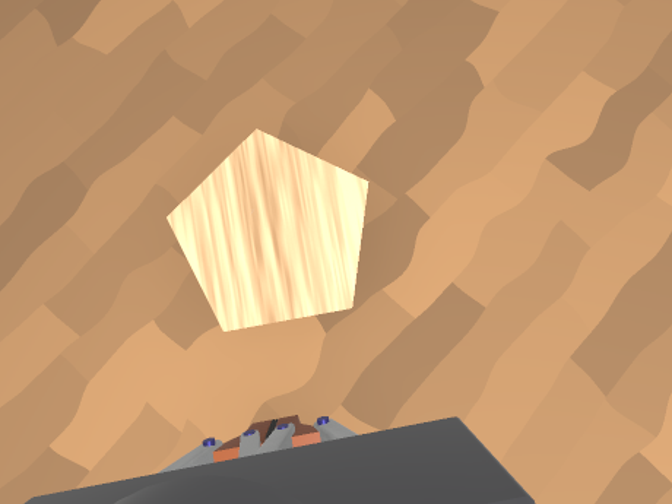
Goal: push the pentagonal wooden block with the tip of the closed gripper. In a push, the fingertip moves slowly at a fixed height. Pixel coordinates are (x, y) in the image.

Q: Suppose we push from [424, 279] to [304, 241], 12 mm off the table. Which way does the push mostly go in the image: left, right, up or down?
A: left

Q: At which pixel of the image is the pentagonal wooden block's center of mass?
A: [276, 234]

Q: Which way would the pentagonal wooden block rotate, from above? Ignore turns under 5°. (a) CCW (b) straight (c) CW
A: b
